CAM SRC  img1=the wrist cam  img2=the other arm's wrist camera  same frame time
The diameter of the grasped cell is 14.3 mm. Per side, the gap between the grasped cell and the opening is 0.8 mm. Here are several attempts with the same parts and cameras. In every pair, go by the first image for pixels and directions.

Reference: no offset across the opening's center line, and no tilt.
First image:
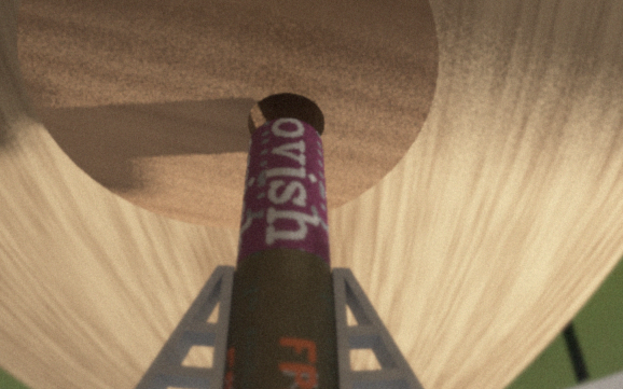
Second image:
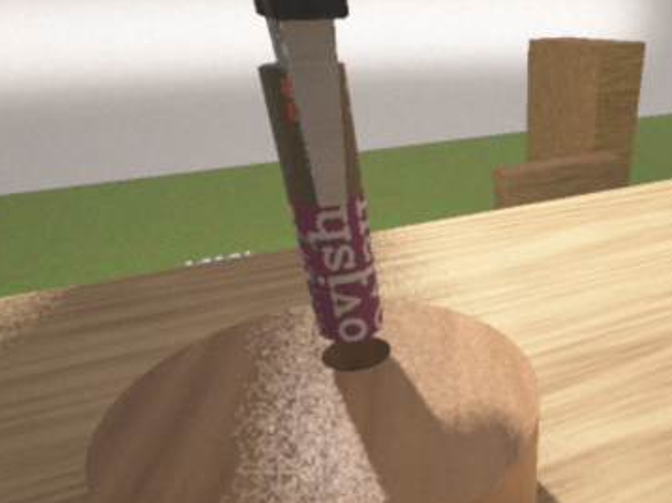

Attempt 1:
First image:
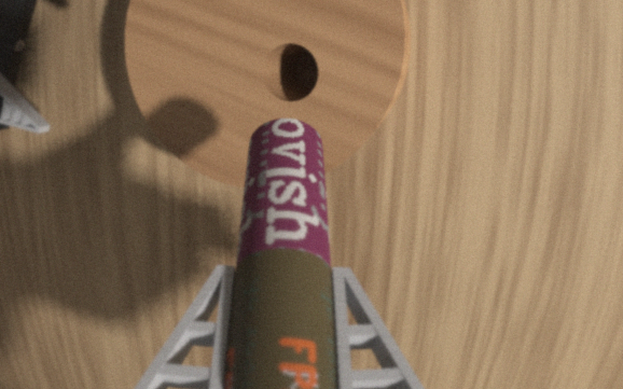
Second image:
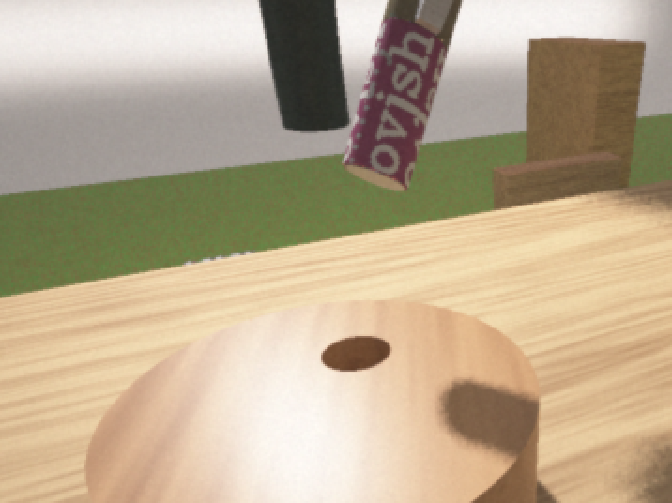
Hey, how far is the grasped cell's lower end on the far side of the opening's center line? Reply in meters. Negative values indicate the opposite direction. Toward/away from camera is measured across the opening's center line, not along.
-0.0056

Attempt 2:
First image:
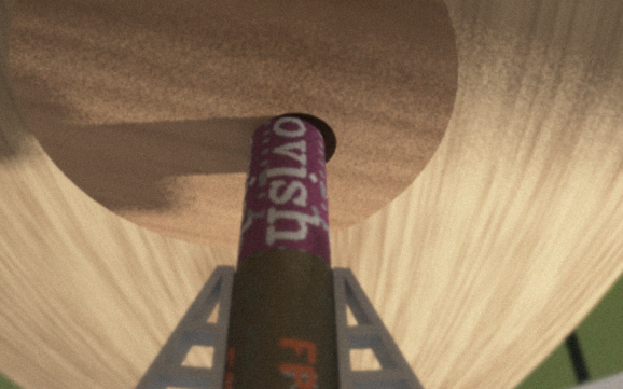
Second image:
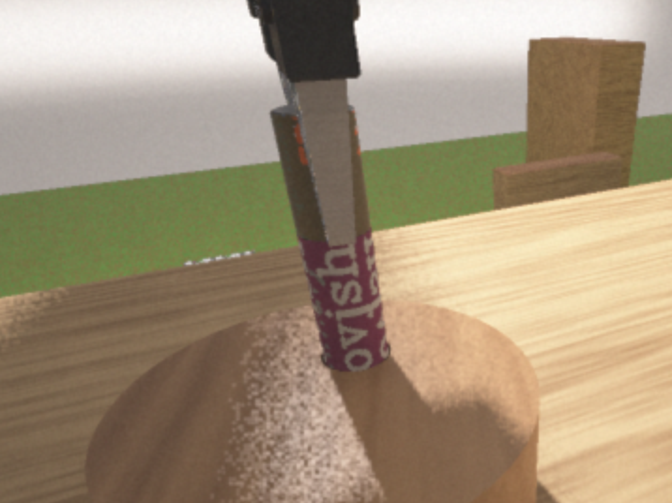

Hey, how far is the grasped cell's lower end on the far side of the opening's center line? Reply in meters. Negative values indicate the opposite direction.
-0.0002
